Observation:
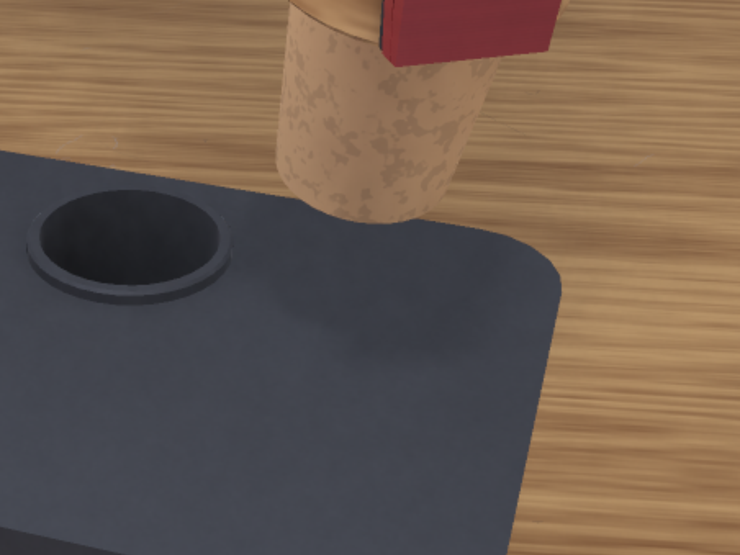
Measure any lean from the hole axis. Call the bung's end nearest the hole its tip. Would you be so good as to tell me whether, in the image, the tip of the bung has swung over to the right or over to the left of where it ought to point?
It has swung 5° over to the left.

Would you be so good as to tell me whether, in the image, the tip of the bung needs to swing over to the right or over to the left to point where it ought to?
It needs to swing 5° over to the right.

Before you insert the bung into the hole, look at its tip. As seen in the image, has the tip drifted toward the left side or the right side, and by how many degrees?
The left side, 5 degrees

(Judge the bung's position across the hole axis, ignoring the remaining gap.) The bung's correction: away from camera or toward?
Away from the camera.

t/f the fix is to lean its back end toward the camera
false

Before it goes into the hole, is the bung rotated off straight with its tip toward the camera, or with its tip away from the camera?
It's rotated with its tip away from the camera.

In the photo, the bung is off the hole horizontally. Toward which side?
The right side

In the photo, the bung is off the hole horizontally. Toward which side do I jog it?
The left side

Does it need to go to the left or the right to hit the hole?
left
